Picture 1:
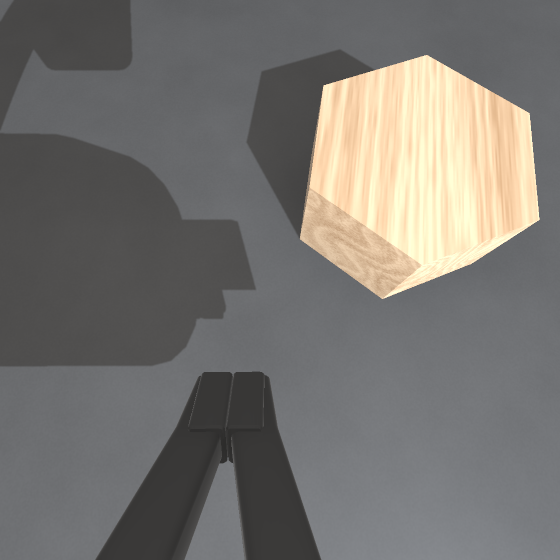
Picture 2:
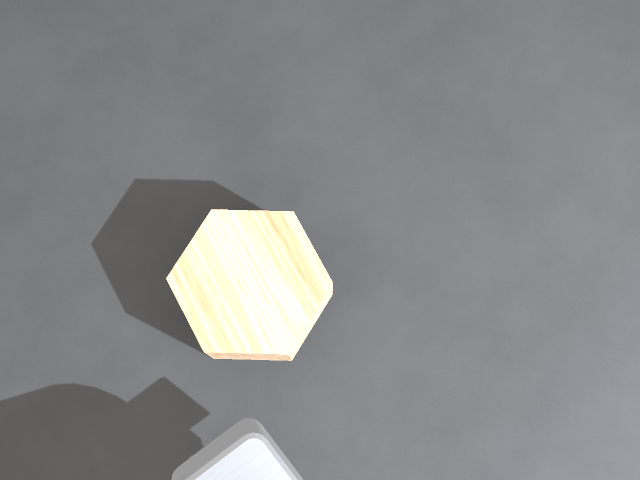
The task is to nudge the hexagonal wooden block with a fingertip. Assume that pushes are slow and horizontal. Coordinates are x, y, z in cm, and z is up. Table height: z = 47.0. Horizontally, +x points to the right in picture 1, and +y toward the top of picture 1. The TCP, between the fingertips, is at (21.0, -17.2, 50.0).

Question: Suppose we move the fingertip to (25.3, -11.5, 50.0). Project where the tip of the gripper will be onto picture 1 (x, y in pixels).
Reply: (375, 205)

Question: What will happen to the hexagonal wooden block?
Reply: It slides along with almost no turn.
